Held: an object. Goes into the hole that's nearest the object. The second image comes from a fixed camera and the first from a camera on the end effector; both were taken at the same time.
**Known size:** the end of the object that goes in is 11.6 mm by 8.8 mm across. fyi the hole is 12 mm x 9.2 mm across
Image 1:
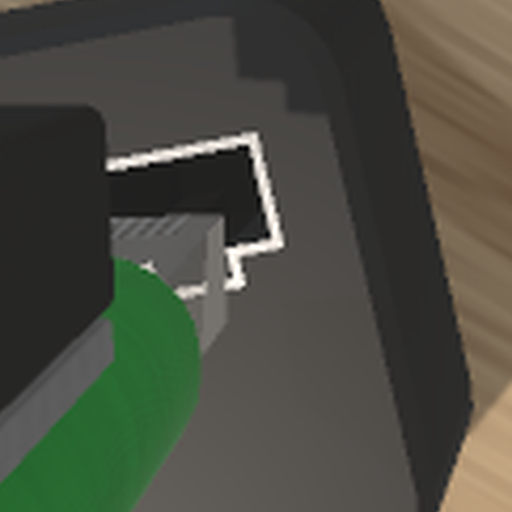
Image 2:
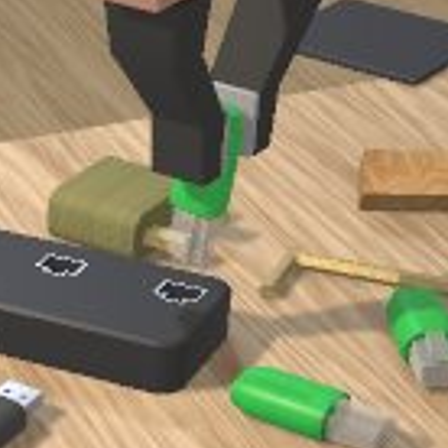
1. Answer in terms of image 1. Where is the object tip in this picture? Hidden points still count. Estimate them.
[129, 269]
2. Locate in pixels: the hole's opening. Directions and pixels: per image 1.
[177, 207]
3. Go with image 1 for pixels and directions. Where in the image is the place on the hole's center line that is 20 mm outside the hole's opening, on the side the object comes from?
[45, 331]
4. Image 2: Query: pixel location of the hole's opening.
[180, 291]
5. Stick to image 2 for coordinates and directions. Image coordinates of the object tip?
[189, 254]
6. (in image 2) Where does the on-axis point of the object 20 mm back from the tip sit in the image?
[201, 190]
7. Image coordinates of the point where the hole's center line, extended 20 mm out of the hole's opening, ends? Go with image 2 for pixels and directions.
[185, 228]
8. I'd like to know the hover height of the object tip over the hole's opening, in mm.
12.1 mm
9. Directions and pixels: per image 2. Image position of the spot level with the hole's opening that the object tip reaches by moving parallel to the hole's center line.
[185, 292]
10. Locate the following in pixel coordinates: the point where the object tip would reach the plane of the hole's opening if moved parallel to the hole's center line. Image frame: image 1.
[199, 201]
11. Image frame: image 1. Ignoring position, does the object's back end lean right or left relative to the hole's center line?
right
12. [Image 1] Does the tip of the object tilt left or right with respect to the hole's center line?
left
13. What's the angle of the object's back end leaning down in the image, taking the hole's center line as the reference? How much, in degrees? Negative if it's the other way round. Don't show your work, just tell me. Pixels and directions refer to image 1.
-4
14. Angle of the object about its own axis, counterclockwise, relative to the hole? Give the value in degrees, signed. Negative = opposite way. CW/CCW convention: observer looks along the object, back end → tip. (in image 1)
-11
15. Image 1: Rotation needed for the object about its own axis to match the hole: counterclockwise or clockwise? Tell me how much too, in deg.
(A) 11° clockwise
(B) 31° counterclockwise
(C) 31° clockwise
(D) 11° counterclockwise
D
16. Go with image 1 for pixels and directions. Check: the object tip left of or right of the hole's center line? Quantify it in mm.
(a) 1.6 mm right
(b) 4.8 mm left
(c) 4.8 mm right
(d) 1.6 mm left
a
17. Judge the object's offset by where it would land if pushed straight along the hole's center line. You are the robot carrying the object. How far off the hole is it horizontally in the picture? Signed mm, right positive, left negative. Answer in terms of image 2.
+1.6 mm
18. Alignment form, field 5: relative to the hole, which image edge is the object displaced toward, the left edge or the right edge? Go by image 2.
Right edge
